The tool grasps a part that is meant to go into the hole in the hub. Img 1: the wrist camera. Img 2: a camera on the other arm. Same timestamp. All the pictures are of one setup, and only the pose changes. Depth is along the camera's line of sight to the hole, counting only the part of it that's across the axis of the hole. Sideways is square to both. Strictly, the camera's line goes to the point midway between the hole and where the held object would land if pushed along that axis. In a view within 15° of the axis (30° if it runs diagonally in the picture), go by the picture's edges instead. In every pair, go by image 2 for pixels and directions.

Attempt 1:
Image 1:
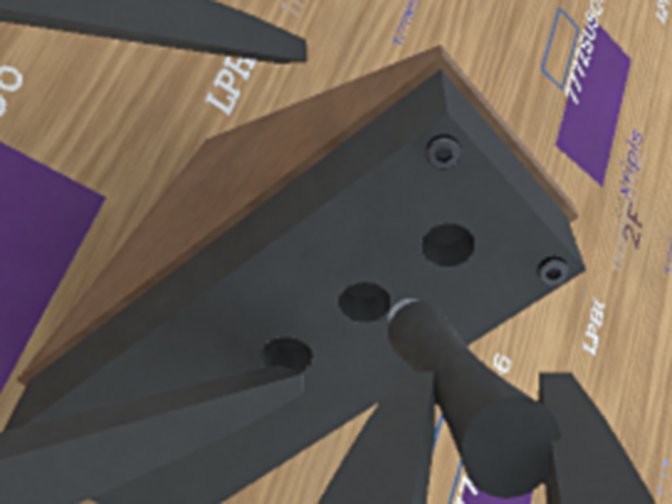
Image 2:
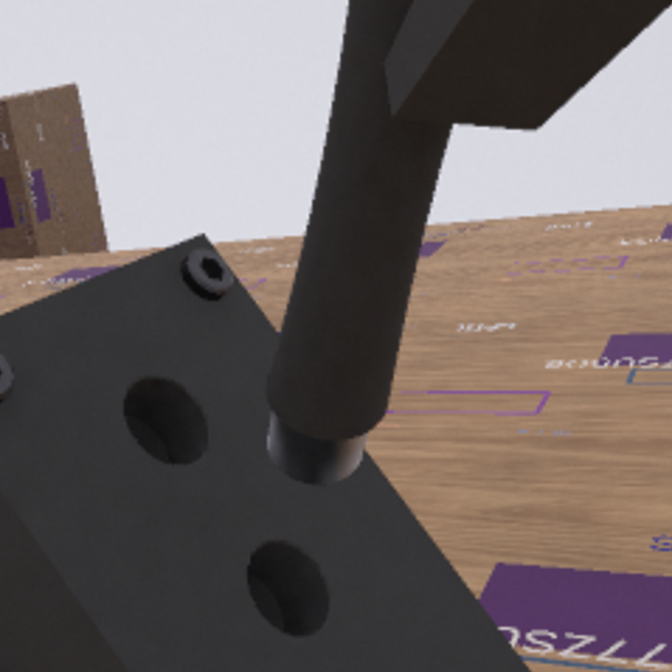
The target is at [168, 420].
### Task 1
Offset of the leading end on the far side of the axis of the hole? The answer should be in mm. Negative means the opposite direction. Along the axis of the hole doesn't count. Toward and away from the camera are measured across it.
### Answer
1.0
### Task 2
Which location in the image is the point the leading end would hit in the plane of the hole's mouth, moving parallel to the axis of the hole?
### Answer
[243, 500]

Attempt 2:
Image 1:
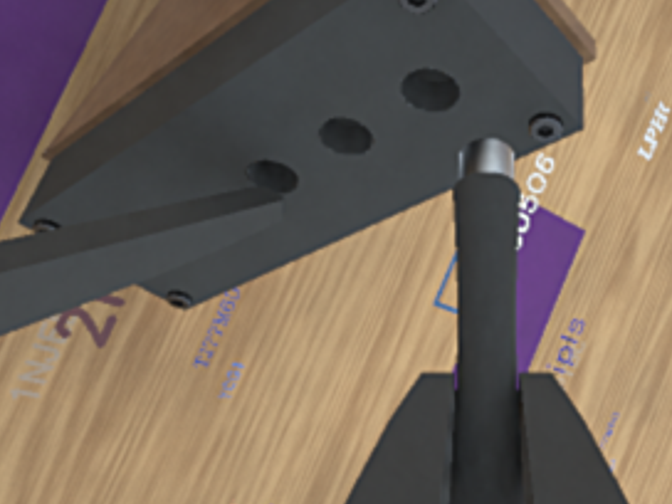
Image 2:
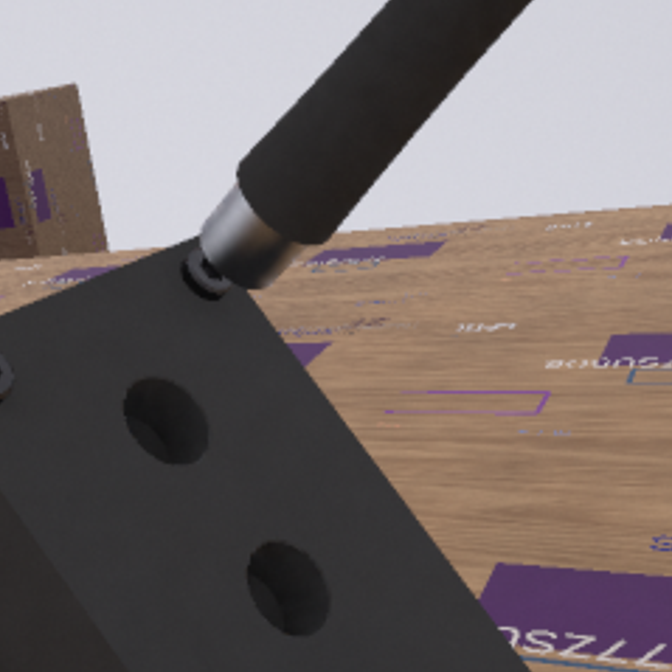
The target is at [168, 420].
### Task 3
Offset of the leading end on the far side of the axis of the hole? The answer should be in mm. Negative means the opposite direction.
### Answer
9.0
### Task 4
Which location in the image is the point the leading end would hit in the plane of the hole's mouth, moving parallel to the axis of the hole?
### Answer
[160, 334]

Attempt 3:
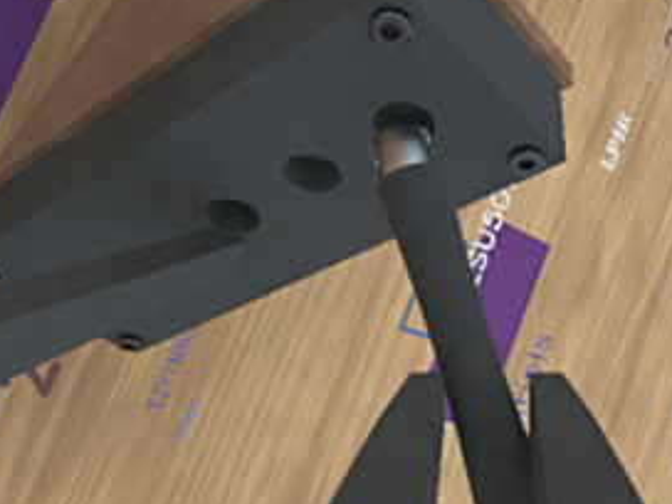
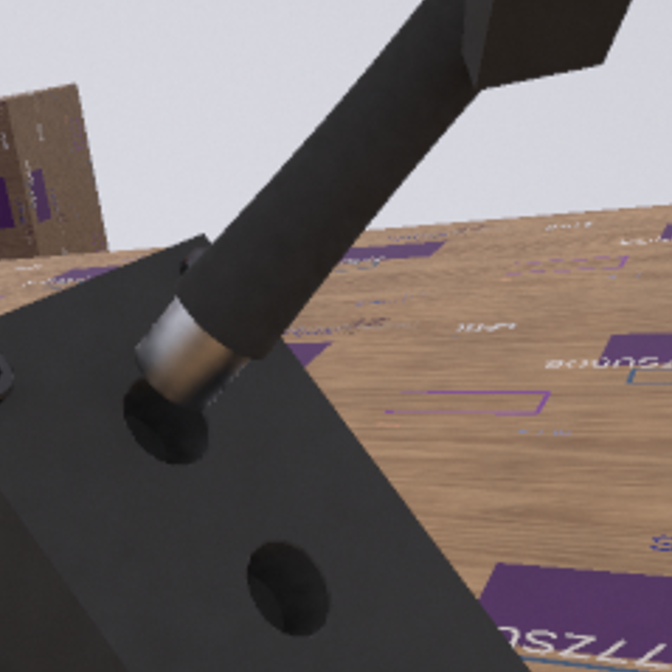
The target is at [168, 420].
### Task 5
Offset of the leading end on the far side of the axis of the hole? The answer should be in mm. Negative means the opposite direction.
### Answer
-2.8
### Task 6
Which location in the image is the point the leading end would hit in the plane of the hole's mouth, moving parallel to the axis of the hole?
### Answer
[136, 412]

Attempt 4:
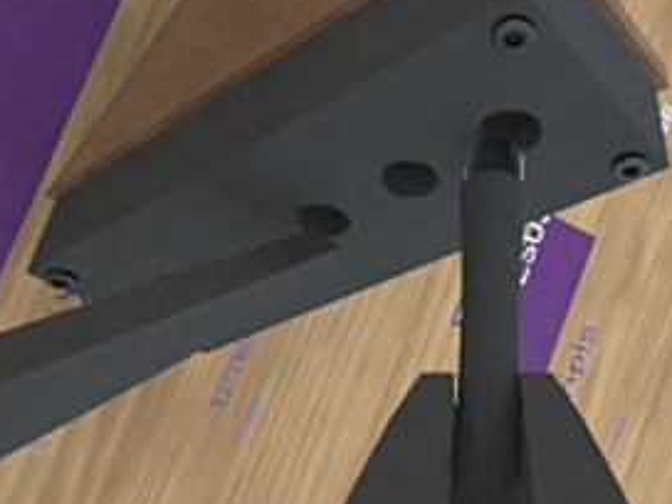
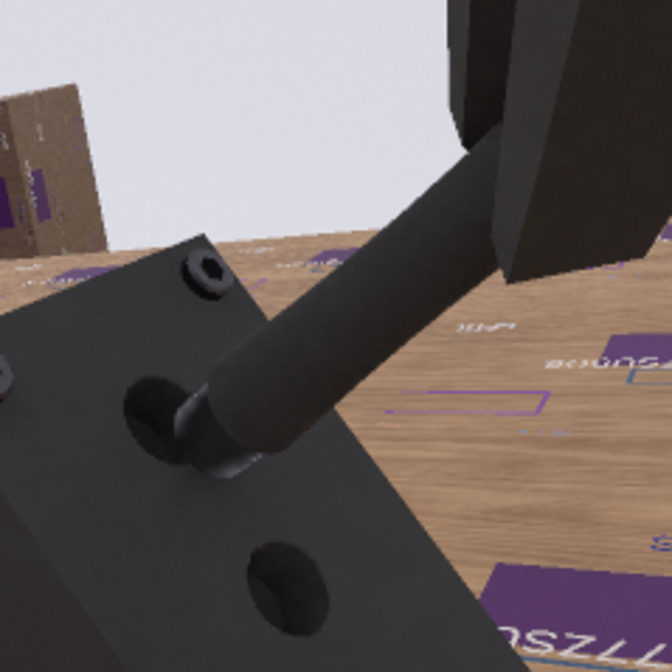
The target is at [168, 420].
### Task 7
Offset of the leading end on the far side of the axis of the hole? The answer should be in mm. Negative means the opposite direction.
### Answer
1.2
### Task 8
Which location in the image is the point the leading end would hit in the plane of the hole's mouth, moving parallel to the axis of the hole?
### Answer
[201, 446]

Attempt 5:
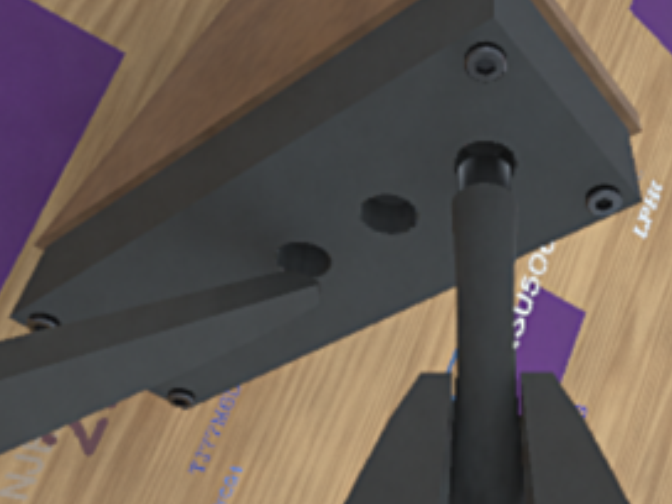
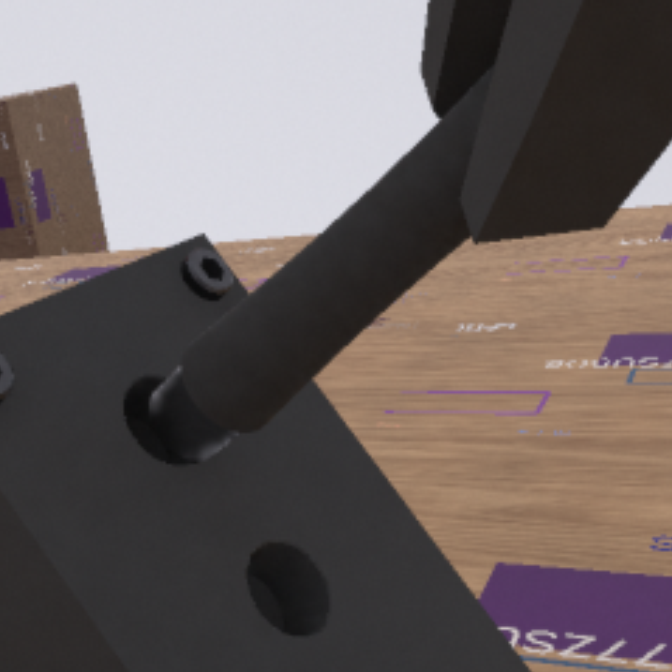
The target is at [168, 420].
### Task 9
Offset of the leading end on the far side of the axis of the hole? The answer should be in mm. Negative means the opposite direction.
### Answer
1.3
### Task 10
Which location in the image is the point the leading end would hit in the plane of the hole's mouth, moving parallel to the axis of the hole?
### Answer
[182, 424]
